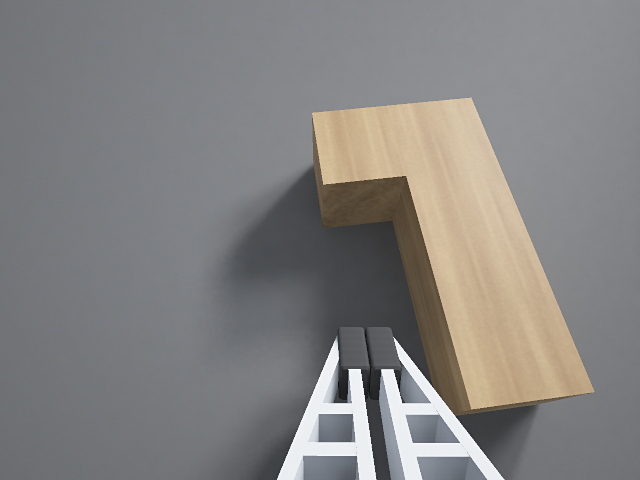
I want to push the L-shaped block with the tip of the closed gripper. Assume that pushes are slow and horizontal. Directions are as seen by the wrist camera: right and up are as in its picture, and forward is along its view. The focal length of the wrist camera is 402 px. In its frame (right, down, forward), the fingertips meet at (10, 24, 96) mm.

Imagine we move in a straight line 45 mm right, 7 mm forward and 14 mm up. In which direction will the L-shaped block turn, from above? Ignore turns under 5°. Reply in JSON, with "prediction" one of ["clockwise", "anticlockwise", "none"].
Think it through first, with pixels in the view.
The push goes from (363, 341) to (536, 279).
In the view, it goes mostly right.
The center of mass is at (433, 226).
The push's line passes below the center of mass.
Pushing right, below the center of mass, turns it counterclockwise.
Answer: {"prediction": "anticlockwise"}

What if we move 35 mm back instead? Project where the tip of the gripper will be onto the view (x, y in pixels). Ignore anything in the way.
(388, 399)

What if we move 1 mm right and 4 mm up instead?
(366, 325)

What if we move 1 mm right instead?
(366, 341)
